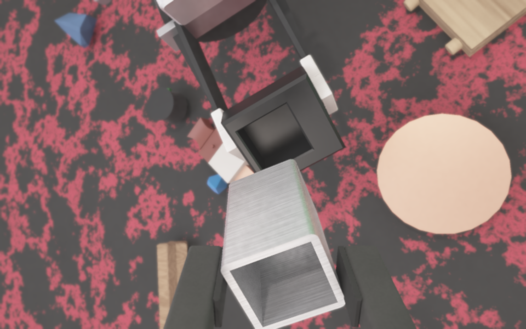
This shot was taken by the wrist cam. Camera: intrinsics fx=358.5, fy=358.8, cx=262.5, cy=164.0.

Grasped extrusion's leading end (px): [273, 199]
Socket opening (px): [275, 141]
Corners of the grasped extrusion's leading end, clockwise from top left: [227, 183], [294, 157], [318, 214], [255, 237]
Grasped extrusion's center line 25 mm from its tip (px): [278, 234]
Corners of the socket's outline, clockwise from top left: [237, 132], [286, 104], [312, 149], [265, 174]
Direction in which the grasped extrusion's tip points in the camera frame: [-0.04, -0.42, 0.91]
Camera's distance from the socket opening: 19.9 cm
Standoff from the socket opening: 52.4 mm
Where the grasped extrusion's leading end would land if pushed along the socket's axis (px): [267, 150]
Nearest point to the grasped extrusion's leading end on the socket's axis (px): [283, 188]
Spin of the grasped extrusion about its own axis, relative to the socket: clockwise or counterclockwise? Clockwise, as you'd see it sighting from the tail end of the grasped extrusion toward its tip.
Clockwise
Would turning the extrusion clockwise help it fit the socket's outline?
No.
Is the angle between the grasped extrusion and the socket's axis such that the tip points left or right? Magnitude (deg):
0 degrees
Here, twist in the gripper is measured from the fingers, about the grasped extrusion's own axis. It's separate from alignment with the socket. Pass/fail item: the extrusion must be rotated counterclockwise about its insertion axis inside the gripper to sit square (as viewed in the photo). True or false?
False
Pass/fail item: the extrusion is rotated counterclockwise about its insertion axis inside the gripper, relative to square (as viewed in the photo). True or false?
True
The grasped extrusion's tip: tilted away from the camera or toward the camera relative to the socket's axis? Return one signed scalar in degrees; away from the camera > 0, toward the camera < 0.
1
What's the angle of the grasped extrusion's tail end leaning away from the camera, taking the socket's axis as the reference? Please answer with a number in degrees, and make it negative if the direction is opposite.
-1
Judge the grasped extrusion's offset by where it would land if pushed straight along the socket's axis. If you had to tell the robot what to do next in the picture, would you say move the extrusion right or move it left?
I'd say move it right.
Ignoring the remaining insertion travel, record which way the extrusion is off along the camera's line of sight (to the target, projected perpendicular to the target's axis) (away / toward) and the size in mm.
Away, 4.8 mm
